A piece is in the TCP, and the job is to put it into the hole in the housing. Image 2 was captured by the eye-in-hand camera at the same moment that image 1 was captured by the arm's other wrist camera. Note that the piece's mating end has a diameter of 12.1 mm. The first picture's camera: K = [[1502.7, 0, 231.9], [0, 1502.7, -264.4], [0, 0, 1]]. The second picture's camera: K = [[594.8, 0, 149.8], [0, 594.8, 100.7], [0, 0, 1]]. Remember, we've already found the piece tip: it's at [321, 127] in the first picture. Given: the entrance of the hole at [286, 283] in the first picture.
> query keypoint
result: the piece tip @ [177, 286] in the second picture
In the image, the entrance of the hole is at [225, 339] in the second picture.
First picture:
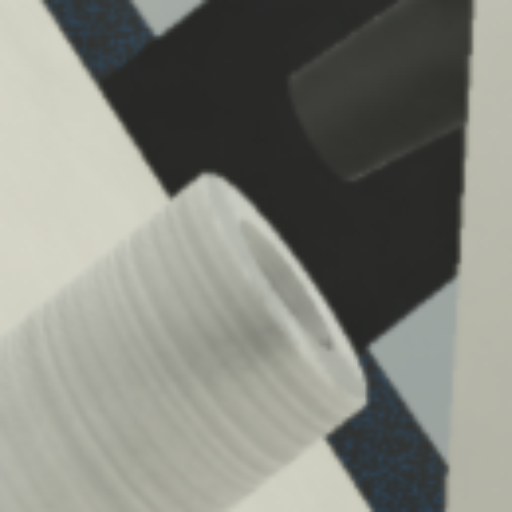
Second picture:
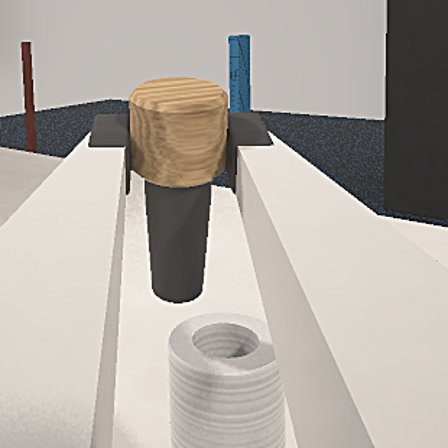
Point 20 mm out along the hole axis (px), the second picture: [223, 240]
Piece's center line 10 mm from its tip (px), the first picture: [422, 67]
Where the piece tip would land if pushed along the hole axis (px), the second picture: [178, 338]
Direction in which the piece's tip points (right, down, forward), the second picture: [0.01, 0.94, 0.33]
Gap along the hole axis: 10.6 mm
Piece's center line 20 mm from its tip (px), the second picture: [178, 194]
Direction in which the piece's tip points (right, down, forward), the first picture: [-0.82, 0.54, 0.19]

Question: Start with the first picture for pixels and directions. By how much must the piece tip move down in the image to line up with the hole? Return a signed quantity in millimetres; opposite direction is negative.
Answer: +8.1
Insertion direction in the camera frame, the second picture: [0.03, 0.99, 0.12]

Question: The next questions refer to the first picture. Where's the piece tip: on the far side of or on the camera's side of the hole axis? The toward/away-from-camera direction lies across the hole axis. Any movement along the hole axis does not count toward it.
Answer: Camera's side
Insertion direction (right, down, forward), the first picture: [-0.79, 0.62, -0.01]

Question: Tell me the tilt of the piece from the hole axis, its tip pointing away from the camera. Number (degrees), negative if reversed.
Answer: +9.9

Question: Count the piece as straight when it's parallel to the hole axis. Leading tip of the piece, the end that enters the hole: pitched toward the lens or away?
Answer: Away

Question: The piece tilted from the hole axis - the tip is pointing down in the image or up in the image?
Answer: Up
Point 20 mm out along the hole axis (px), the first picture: [471, 136]
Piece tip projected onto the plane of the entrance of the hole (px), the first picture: [221, 206]

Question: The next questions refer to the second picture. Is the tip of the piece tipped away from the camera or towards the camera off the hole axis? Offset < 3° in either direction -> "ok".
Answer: Away

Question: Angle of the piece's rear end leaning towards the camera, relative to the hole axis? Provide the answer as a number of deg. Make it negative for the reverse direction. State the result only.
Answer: +12.1
